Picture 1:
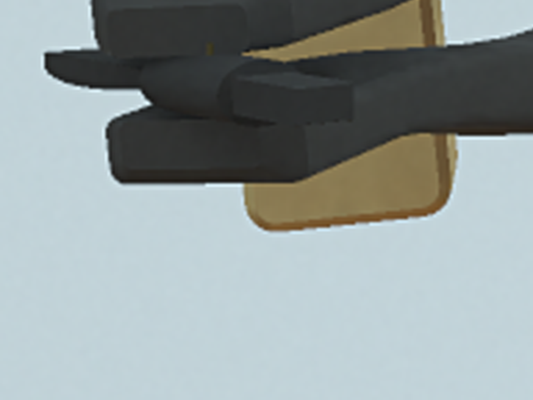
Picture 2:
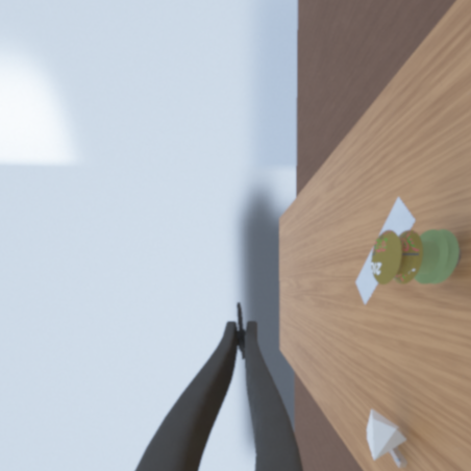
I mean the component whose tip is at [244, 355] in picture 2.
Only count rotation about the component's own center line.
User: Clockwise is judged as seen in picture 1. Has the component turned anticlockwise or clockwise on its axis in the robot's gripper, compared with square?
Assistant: Clockwise

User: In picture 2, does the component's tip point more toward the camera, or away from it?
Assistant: Away
